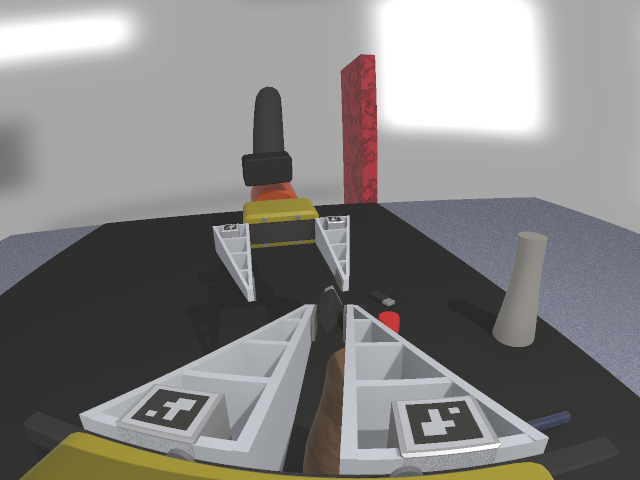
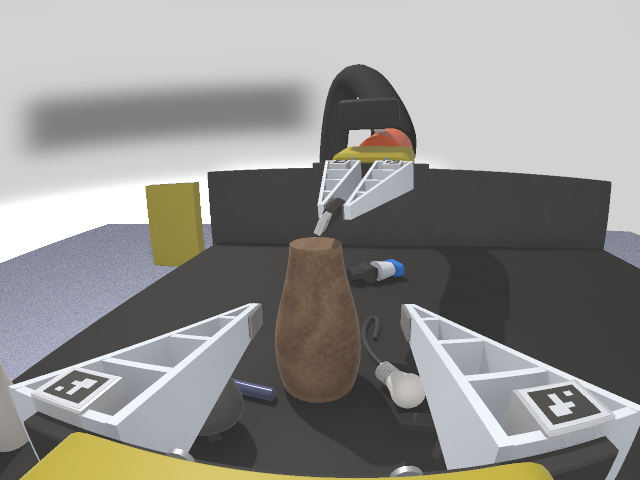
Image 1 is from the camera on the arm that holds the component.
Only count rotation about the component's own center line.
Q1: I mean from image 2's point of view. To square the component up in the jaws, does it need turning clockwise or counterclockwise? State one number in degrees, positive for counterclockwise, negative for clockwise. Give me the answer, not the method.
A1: 26
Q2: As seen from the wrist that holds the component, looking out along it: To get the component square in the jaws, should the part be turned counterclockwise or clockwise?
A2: clockwise
